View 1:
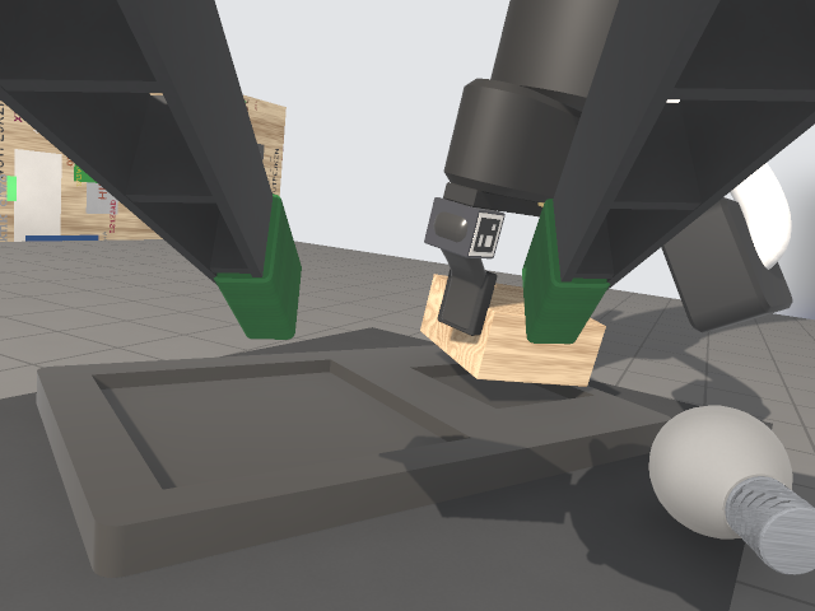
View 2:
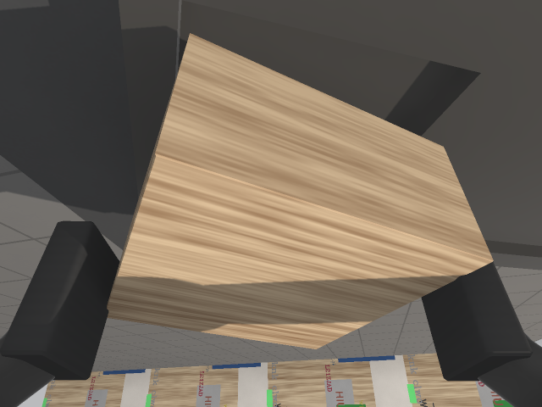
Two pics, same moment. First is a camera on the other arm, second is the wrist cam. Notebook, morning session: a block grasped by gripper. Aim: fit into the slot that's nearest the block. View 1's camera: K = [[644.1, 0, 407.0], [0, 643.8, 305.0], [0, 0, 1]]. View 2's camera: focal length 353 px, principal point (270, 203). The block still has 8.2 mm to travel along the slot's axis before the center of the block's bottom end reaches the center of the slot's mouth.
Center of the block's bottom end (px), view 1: (499, 357)
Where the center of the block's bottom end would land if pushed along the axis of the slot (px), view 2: (269, 157)
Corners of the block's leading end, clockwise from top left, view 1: (420, 331), (517, 341), (586, 387), (476, 379)
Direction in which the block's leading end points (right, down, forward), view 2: [0.00, -0.79, 0.62]

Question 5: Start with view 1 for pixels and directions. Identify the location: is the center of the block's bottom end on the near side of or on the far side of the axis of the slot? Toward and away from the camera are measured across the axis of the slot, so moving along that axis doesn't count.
Far side
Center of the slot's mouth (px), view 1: (500, 381)
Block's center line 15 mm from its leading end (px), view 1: (509, 325)
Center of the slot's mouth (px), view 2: (294, 143)
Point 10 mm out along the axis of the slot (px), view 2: (297, 178)
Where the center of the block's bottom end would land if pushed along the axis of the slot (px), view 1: (497, 376)
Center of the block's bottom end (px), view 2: (270, 185)

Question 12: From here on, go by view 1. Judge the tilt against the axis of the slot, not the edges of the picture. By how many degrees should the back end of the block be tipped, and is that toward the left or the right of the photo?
8°, toward the left.

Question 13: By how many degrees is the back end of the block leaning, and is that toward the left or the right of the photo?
8°, toward the right.

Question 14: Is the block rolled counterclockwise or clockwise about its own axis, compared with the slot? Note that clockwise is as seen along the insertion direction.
Clockwise

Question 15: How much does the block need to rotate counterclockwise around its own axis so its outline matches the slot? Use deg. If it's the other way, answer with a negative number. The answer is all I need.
11

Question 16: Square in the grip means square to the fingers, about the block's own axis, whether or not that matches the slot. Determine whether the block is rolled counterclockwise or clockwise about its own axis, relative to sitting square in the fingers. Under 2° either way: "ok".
Clockwise
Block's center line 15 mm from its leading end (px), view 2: (270, 239)

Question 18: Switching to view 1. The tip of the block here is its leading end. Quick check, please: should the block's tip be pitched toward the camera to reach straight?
Yes

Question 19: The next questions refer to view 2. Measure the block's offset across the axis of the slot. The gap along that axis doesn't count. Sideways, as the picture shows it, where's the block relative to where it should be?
Too far left

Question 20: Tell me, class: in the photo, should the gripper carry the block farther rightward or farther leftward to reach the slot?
It should carry it farther rightward.
